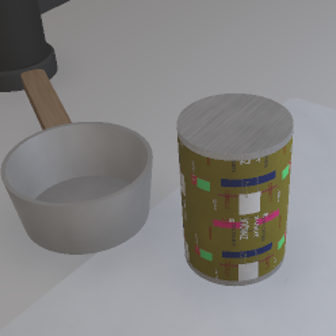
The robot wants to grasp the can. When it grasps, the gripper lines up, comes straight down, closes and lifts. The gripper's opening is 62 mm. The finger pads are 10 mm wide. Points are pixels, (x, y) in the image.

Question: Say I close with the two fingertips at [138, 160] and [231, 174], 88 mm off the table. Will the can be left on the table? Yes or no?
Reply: Yes
